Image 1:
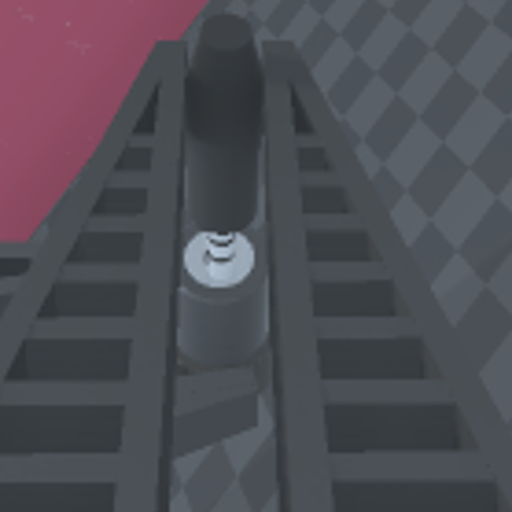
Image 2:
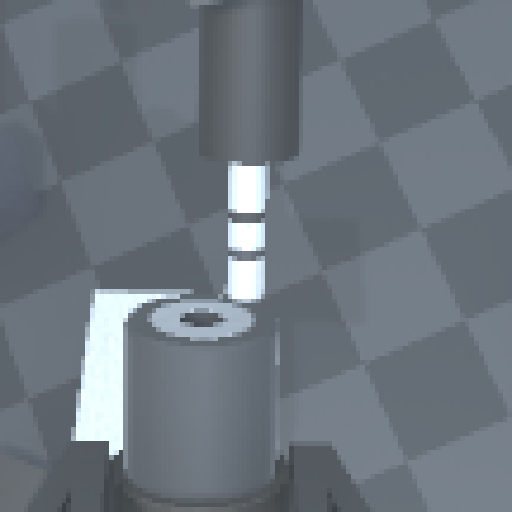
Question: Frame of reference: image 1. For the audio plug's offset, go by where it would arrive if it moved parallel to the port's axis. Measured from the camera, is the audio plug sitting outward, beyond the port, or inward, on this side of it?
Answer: Inward
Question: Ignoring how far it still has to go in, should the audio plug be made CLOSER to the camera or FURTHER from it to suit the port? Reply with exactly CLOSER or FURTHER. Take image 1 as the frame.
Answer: FURTHER
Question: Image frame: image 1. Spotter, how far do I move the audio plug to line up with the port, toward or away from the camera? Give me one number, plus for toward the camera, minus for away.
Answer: -4.0 mm
